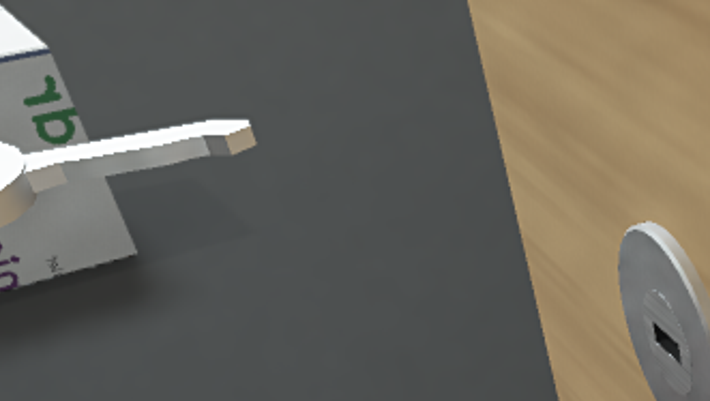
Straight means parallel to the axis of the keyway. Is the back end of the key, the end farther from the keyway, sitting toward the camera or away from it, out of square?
Away from it
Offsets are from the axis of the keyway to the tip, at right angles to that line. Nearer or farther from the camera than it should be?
farther
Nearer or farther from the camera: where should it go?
nearer
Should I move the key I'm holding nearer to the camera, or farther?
I should move it nearer.
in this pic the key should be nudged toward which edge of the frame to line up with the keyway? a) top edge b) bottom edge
b
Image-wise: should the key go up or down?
Down
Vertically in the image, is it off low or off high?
High
